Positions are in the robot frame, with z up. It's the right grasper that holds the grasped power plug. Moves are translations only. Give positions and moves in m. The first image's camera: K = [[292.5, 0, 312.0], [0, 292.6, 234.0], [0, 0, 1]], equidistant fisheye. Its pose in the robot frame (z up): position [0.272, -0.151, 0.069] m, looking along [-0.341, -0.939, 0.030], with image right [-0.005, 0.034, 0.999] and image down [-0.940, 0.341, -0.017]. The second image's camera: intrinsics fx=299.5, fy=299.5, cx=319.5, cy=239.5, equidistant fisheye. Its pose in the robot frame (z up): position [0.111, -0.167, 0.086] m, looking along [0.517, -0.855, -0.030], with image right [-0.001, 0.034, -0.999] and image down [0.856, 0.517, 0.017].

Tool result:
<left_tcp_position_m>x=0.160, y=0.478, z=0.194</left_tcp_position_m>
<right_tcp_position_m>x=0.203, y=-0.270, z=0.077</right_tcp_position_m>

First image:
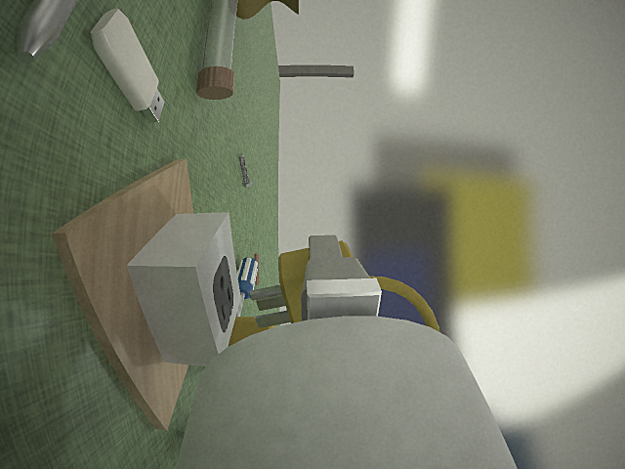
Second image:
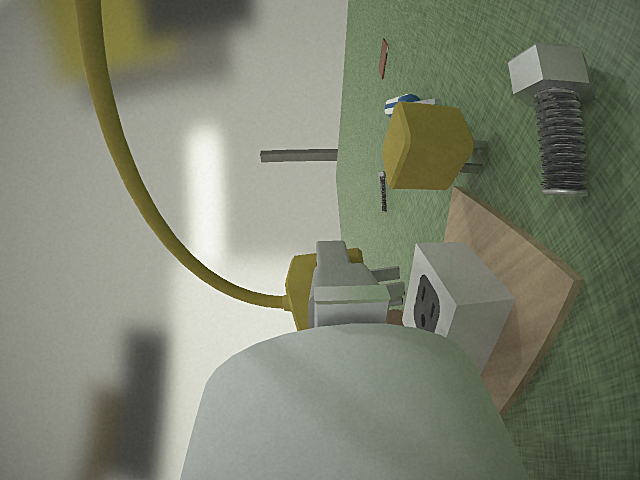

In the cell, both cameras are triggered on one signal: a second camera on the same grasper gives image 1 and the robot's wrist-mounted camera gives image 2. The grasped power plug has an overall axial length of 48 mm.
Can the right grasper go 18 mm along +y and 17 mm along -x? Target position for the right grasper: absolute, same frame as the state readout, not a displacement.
x=0.186, y=-0.252, z=0.077
